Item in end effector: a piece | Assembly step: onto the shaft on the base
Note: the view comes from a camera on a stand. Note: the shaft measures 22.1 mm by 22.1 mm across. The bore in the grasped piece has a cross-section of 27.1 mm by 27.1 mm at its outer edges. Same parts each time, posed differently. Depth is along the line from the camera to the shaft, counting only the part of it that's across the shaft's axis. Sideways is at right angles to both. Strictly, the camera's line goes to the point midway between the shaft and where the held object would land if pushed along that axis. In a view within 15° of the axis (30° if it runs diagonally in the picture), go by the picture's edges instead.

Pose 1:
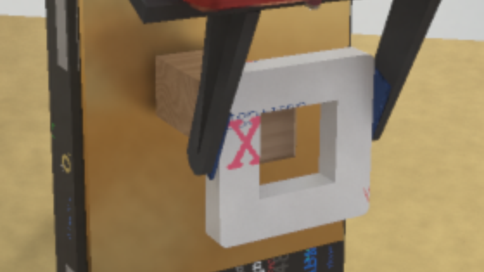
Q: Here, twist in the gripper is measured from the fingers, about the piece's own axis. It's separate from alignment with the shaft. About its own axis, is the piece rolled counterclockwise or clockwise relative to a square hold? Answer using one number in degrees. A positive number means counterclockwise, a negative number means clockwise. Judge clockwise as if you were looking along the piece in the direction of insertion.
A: 0
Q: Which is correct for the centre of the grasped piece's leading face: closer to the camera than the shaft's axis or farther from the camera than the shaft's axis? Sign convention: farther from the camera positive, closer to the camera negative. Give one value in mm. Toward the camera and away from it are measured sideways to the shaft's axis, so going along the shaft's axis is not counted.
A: 0.0
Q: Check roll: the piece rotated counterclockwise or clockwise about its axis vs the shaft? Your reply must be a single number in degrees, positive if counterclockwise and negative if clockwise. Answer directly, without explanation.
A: 0
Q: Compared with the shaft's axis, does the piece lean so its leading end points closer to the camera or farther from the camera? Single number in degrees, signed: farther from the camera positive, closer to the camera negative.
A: 0
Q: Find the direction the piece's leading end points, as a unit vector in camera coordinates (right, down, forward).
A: [-0.56, -0.24, 0.80]

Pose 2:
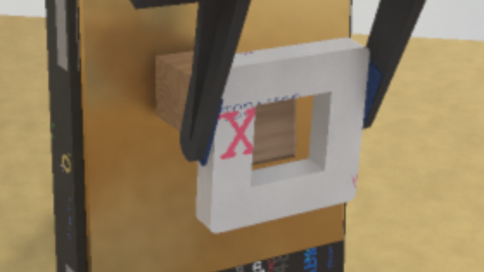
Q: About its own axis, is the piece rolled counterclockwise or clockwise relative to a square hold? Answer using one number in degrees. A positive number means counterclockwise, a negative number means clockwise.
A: 0
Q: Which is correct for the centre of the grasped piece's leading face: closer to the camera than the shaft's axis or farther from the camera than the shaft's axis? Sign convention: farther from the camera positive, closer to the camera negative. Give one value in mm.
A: -1.4
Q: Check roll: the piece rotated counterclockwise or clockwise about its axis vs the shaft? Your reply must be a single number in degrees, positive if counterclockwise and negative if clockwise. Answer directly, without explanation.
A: 0
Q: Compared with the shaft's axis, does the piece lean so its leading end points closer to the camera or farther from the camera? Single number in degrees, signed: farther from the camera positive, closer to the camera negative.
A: -4
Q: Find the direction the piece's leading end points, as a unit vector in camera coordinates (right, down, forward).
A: [-0.57, -0.33, 0.75]

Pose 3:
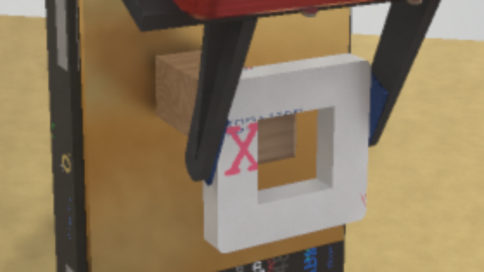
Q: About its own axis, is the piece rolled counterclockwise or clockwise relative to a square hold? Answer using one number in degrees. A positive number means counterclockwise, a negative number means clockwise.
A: 0
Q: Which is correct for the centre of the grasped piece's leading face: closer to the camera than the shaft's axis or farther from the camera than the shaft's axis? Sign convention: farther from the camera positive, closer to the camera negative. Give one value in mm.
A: +1.5
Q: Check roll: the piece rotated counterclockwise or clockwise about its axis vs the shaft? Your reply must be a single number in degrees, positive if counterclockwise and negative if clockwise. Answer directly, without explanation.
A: 0
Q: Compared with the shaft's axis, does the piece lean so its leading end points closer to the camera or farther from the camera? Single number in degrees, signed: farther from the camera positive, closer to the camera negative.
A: 0
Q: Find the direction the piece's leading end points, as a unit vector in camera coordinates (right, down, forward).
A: [-0.56, -0.24, 0.79]

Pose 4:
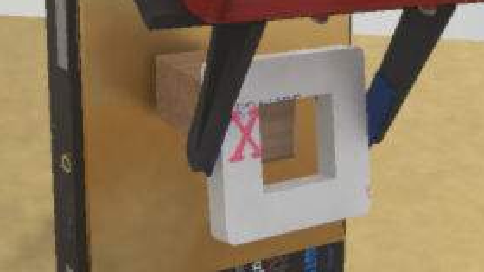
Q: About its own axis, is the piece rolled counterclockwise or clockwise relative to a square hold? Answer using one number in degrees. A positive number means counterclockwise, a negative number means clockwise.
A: +1
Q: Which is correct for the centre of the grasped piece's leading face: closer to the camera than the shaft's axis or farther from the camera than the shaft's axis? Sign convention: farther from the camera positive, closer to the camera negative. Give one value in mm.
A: -0.2
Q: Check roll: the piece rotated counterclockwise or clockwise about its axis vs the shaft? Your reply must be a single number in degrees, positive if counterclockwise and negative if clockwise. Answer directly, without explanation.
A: -1
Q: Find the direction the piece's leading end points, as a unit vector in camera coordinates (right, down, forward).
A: [-0.61, -0.06, 0.79]

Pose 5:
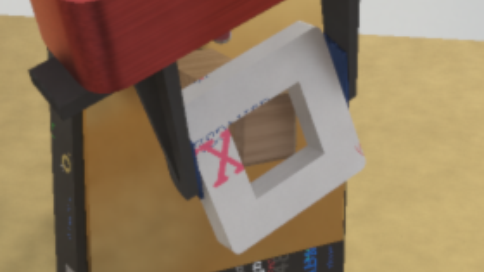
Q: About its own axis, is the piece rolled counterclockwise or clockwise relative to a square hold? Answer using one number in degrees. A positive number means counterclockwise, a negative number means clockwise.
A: 0
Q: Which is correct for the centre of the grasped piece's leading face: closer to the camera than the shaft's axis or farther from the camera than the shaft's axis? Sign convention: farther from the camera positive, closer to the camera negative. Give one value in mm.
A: -3.8
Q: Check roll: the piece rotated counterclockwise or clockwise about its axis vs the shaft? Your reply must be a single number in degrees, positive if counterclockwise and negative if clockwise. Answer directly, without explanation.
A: +21
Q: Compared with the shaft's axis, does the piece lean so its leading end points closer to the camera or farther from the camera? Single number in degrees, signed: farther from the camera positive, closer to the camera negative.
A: -1
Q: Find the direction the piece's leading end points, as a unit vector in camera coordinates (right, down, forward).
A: [-0.59, -0.21, 0.78]

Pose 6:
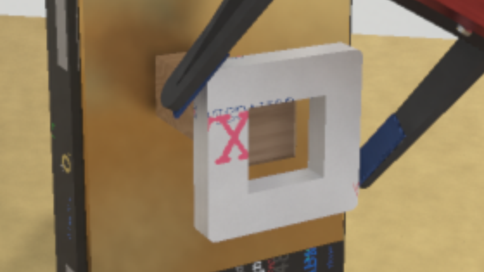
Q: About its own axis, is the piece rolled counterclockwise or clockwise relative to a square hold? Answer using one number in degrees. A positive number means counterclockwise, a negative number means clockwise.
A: +29
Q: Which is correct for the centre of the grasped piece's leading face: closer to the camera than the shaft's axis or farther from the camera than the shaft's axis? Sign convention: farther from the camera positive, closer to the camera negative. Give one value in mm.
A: -2.4
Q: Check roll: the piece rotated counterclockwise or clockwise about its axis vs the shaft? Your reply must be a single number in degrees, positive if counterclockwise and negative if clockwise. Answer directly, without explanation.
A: 0
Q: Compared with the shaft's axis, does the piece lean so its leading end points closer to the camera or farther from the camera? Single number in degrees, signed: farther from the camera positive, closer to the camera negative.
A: 0
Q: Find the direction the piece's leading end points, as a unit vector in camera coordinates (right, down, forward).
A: [-0.56, -0.24, 0.80]

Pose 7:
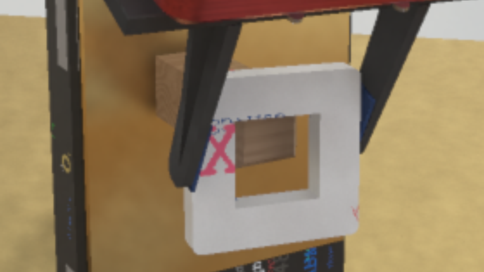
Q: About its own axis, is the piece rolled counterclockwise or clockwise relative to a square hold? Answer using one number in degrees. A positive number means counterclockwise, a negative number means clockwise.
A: 0
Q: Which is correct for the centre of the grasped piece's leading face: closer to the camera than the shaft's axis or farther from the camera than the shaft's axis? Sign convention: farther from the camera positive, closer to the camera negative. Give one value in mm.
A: -1.3
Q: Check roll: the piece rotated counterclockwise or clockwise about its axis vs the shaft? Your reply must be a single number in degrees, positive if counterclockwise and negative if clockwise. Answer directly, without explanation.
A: -1
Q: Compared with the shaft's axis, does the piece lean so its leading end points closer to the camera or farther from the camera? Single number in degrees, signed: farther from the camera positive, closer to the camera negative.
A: +11
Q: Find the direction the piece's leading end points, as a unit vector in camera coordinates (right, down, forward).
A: [-0.39, -0.19, 0.90]

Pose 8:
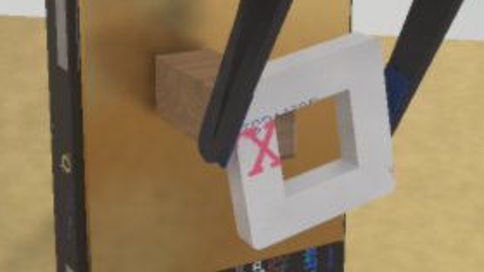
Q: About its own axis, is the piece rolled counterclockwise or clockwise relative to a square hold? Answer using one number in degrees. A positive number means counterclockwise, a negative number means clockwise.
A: +16
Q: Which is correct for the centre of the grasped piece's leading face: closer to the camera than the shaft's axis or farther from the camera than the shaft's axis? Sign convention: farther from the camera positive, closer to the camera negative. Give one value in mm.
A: +3.5
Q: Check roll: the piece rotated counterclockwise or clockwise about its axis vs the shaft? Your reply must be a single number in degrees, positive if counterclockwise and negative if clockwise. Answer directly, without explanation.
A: +10
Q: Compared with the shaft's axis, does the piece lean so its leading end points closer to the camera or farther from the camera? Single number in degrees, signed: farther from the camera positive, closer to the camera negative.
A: -1
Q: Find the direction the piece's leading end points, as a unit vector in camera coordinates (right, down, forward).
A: [-0.57, -0.25, 0.79]
